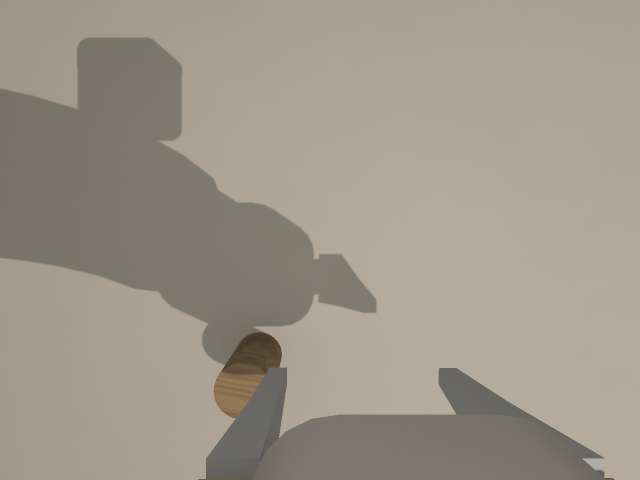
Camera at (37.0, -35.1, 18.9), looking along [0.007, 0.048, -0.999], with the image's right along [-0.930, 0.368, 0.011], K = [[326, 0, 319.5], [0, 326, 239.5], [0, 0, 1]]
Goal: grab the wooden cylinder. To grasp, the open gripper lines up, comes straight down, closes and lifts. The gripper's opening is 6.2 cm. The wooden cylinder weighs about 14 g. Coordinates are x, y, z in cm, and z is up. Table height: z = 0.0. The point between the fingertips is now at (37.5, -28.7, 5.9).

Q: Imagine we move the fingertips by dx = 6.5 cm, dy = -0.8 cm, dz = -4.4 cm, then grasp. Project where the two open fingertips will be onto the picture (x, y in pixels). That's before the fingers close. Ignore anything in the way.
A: (177, 368) and (292, 369)

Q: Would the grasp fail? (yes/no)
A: no
